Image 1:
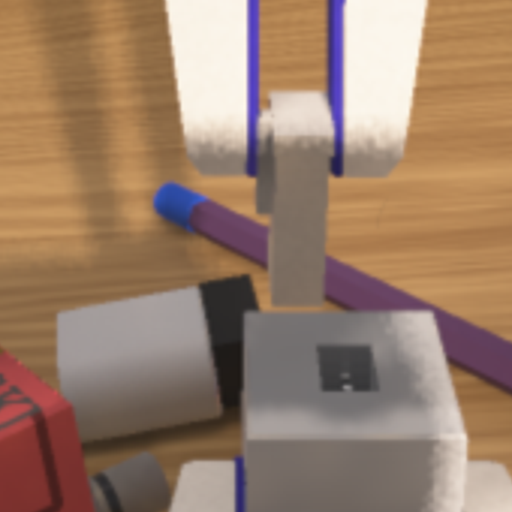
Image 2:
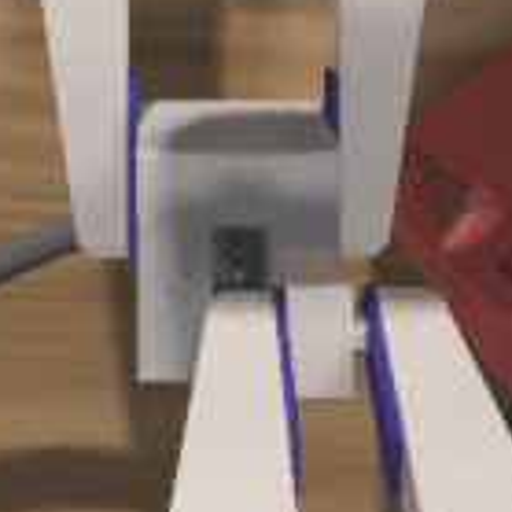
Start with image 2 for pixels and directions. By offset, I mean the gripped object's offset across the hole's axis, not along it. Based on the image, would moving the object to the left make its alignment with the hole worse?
No
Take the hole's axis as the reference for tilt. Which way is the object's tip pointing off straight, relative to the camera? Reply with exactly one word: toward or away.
away
